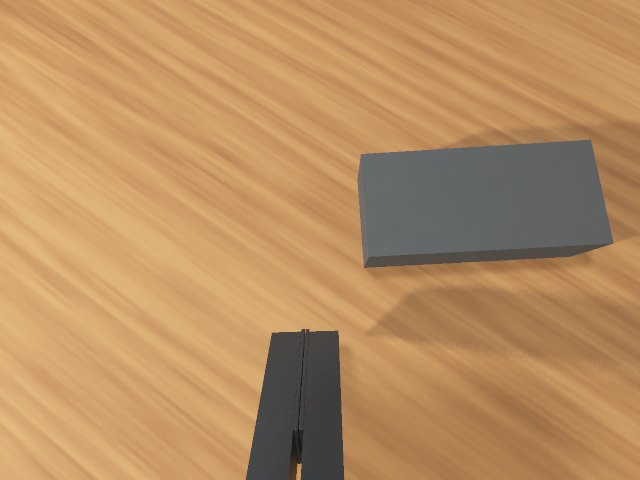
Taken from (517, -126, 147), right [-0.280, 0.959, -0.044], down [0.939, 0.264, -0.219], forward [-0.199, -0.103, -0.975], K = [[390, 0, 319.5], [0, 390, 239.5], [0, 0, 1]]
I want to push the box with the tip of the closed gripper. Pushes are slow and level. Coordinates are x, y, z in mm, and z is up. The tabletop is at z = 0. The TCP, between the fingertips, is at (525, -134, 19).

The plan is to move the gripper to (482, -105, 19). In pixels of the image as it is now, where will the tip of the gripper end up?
(426, 242)

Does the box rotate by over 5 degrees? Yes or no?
Yes
